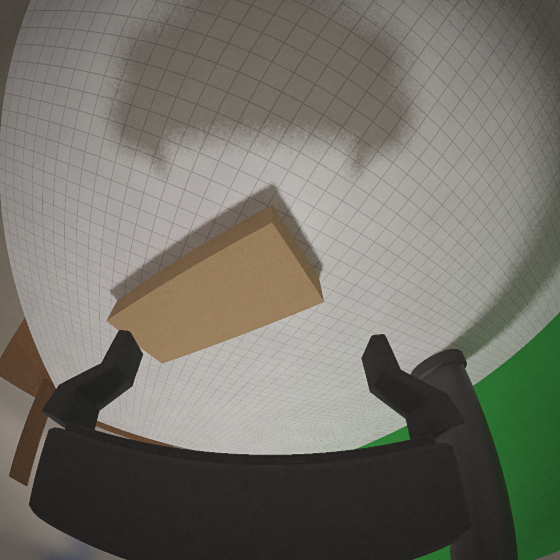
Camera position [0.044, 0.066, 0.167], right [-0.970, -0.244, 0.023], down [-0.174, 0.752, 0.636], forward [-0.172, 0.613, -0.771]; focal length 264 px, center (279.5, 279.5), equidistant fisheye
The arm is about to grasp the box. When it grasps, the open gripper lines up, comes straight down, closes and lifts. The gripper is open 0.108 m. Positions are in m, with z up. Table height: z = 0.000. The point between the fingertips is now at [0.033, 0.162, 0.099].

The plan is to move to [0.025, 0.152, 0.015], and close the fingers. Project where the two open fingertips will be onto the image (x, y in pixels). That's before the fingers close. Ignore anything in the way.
[193, 238] and [351, 239]

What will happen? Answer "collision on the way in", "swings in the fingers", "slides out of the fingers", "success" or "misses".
slides out of the fingers

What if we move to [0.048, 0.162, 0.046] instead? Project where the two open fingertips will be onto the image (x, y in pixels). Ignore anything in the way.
[146, 270] and [321, 271]
